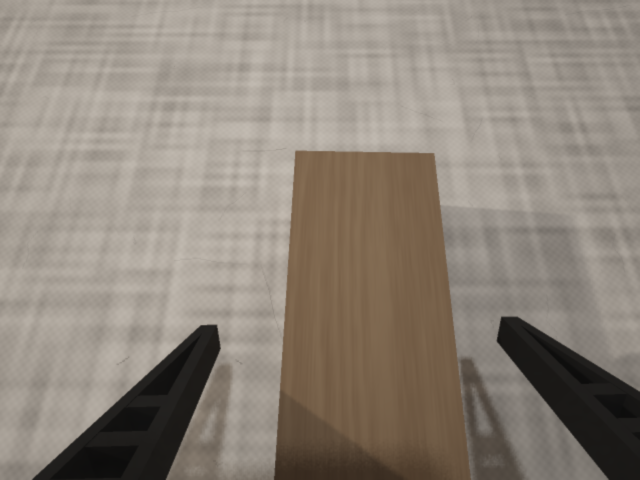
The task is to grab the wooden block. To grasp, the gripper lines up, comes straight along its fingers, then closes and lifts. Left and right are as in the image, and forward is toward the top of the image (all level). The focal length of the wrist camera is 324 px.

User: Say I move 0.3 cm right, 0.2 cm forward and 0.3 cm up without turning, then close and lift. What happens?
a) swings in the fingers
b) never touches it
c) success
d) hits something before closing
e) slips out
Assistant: c
